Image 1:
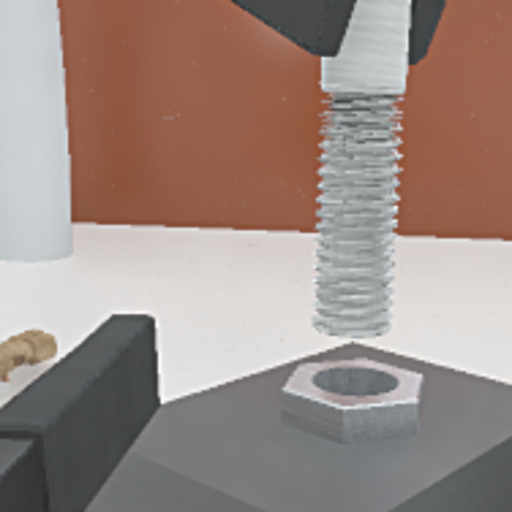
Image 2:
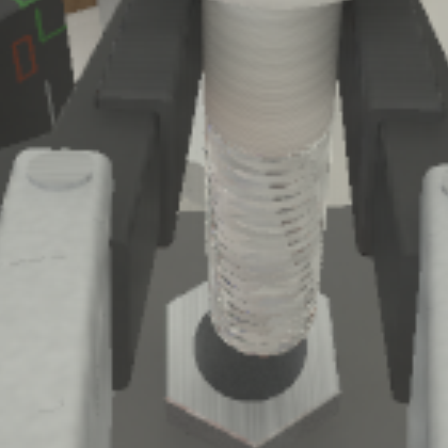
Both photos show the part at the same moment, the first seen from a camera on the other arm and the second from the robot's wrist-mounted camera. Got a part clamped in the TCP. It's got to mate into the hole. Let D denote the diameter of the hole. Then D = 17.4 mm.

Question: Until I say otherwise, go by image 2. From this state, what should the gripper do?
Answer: Shift the part 1.7 mm to the left. Then guide it straight in.
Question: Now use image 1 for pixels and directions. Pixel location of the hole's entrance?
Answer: x=355, y=380
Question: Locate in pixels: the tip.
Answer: x=351, y=327
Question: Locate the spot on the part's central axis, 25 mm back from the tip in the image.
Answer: x=357, y=199
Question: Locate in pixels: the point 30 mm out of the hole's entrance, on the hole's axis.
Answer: x=362, y=231
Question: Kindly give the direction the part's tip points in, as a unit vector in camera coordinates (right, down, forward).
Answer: [-0.06, 0.98, 0.21]
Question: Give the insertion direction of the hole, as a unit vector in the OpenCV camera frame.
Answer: [-0.06, 0.98, 0.21]
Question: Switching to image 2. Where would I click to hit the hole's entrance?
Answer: x=250, y=345
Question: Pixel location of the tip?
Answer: x=262, y=306
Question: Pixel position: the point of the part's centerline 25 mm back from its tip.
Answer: x=265, y=205
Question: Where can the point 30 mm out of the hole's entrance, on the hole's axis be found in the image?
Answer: x=252, y=231
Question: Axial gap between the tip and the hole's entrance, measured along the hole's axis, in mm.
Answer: 11.3 mm
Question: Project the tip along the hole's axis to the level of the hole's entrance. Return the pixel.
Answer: x=261, y=346
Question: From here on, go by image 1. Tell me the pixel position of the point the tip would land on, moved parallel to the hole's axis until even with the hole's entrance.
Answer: x=349, y=382
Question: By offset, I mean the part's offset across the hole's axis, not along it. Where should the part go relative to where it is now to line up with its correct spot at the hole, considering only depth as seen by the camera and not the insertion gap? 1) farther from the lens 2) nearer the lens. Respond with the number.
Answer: 1
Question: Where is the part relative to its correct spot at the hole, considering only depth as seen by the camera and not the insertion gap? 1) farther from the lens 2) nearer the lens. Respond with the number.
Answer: 2
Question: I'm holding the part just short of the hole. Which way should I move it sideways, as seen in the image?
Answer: Right.
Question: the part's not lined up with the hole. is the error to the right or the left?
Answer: to the left
